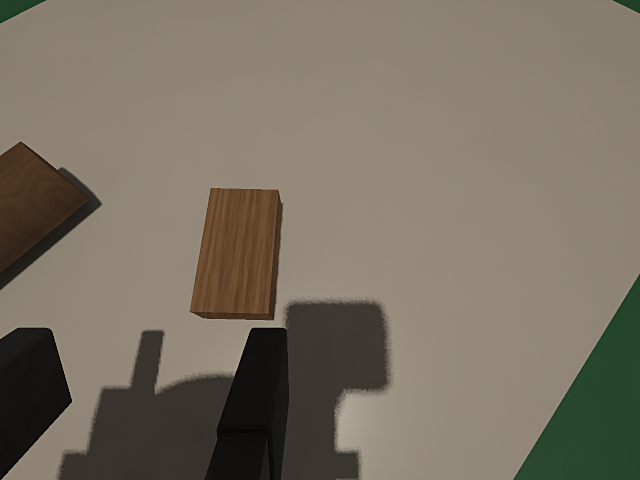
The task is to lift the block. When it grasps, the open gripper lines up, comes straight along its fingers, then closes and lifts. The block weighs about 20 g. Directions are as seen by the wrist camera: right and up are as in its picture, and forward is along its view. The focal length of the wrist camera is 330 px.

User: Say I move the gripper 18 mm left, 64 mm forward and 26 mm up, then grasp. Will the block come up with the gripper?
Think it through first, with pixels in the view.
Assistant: Open fingertips: (132, 256) and (241, 256)
Their height above the table: 9 mm
Way in: a finger hits the block at (252, 300).
Answer: No.
